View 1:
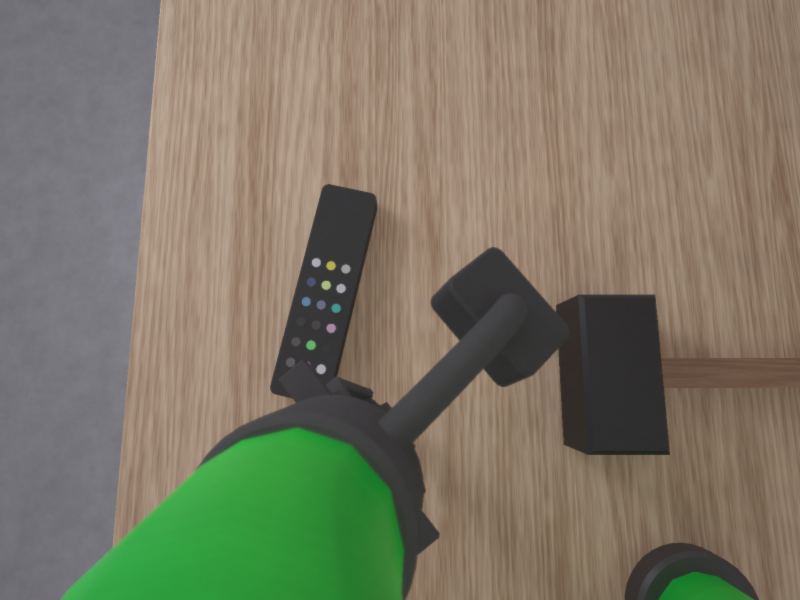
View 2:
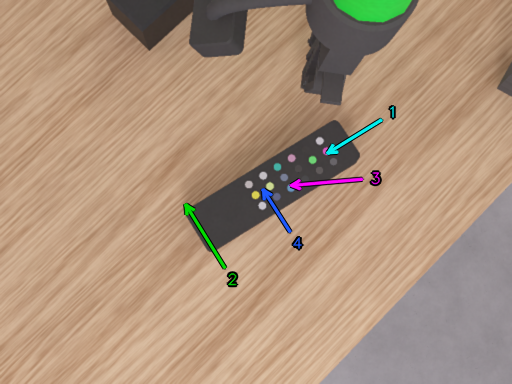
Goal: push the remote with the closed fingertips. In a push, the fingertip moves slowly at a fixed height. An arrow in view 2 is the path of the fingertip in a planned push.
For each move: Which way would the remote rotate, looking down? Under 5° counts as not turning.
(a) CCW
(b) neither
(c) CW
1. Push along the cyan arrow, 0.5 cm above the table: b
